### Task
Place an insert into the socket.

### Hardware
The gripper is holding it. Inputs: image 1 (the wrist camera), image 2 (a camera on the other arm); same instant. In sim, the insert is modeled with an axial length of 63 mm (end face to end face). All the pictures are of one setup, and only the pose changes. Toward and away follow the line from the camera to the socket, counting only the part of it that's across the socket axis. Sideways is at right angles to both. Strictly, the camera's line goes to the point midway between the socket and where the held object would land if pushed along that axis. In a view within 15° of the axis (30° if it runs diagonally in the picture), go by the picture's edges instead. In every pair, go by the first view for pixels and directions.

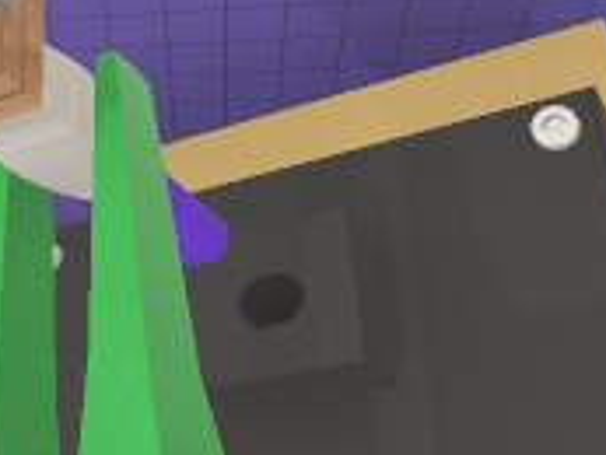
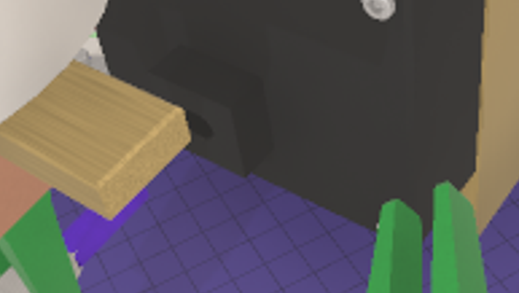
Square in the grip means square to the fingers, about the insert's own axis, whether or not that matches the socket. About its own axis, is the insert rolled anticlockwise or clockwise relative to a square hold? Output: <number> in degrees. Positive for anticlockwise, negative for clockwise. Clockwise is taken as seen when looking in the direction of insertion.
0
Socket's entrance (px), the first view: [269, 298]

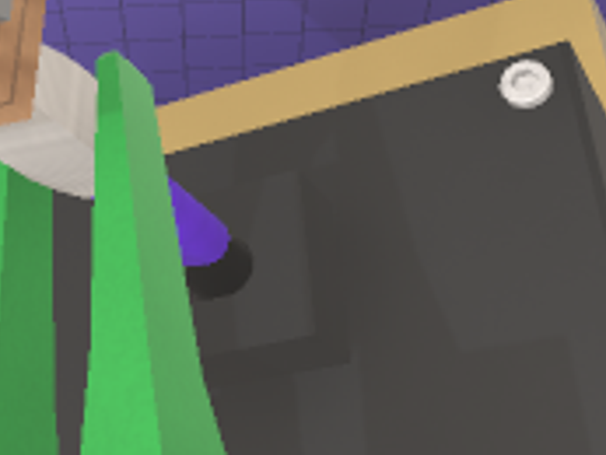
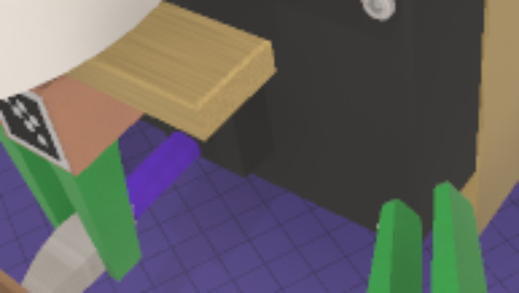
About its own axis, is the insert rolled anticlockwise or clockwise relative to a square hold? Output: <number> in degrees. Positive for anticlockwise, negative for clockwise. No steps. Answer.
-6
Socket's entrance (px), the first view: [216, 269]

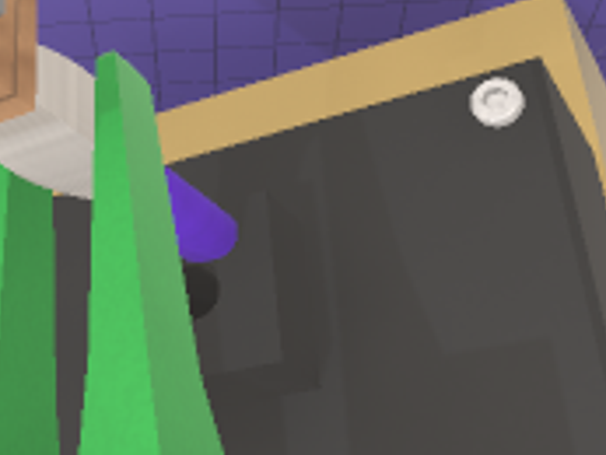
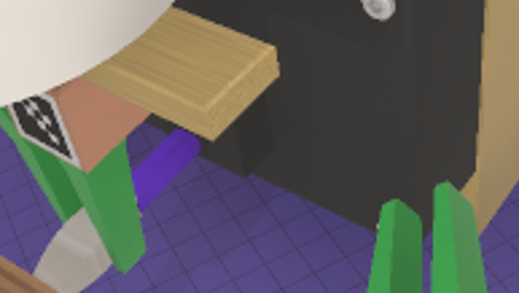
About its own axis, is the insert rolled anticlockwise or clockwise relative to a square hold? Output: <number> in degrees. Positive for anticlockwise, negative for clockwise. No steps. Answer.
0
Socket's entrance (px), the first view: [183, 293]

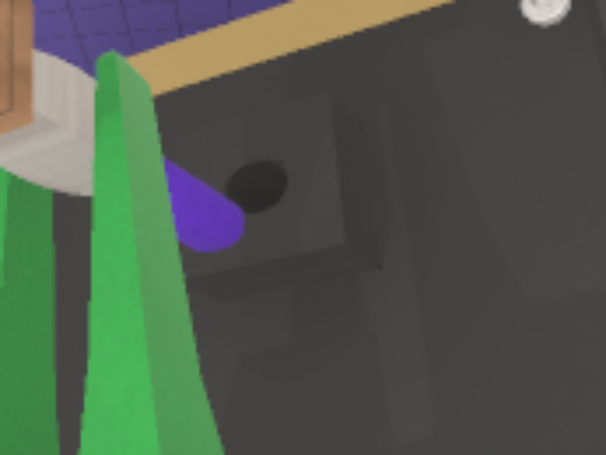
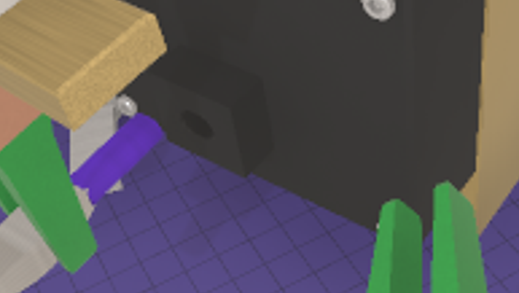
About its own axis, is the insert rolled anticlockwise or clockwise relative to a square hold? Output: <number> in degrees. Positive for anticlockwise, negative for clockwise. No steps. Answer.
0
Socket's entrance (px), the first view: [254, 185]

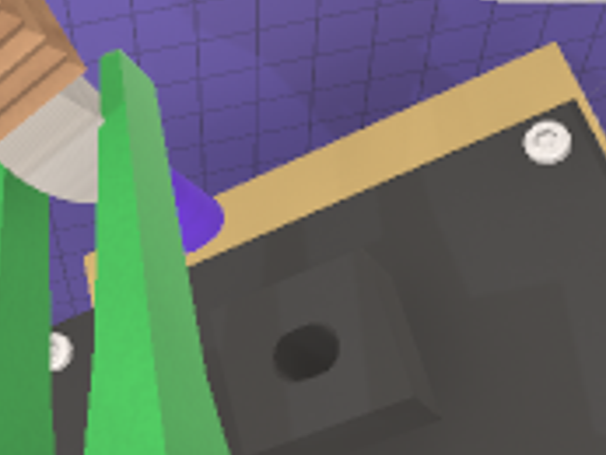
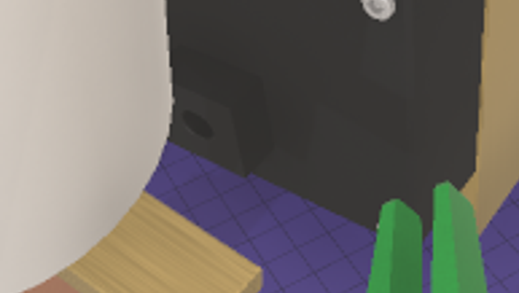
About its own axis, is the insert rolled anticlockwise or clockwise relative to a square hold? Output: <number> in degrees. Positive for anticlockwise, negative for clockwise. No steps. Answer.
25
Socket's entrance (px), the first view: [304, 351]

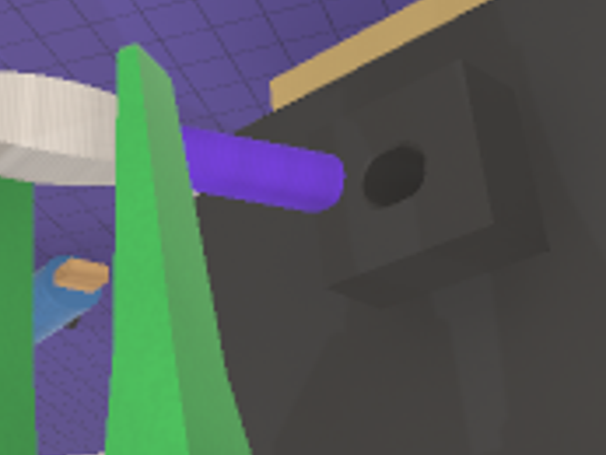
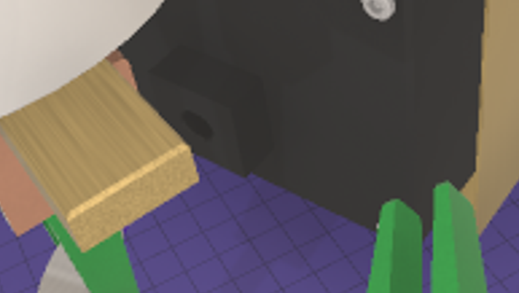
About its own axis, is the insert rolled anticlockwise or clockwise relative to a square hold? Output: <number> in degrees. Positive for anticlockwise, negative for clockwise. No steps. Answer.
-9
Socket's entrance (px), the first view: [391, 174]
